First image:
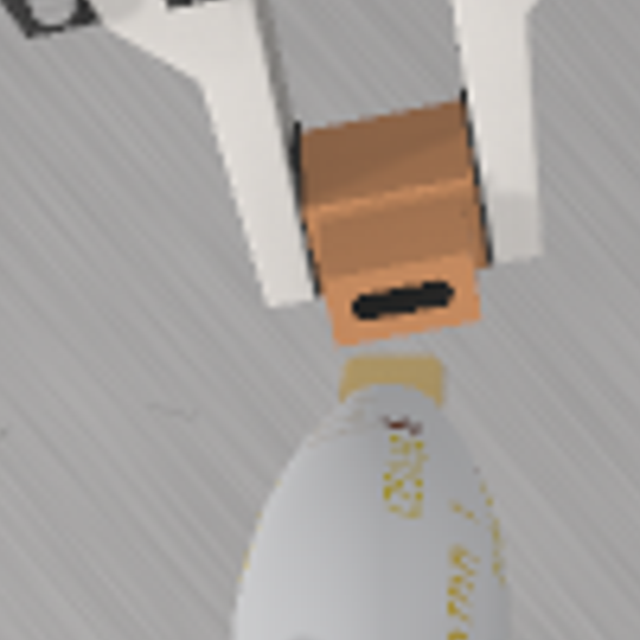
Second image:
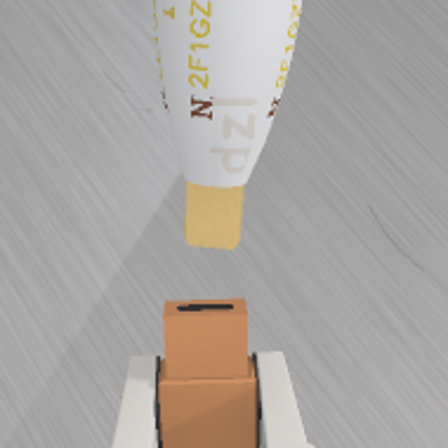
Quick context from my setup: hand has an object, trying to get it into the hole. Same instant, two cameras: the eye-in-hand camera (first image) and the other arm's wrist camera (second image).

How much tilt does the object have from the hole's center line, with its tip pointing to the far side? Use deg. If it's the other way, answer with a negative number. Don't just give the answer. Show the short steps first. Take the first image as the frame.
Tip at (394, 364)
30 mm back along its center line: (378, 534)
If it were straight, that would be at (408, 544)
The difference has a component of 11.1 px to the near side
At about 9.23 px/mm, that's 11.1 / 9.23 = 1.2 mm
Its tail end leans asin(1.2 / 30) = 2° that way, so its tip points to the far side
So: 2
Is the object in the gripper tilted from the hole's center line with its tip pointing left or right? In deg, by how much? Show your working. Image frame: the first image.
Tip at (394, 364)
30 mm back along its center line: (378, 534)
If it were straight, that would be at (408, 544)
The difference has a component of 28.8 px left
At about 11.38 px/mm, that's 28.8 / 11.38 = 2.5 mm
Its tail end leans asin(2.5 / 30) = 5° that way, so its tip points right
So: Right, 5 degrees
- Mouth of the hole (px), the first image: (402, 300)
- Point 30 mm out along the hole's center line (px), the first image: (417, 464)
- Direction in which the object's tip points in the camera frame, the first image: [0.07, -0.65, 0.75]
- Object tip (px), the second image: (211, 245)
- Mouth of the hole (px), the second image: (205, 307)
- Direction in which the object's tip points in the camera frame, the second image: [-0.04, 0.85, 0.53]
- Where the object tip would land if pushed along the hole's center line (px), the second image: (212, 306)
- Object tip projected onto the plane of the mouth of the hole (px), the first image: (389, 304)
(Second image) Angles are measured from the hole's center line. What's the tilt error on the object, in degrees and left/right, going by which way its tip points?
5° left
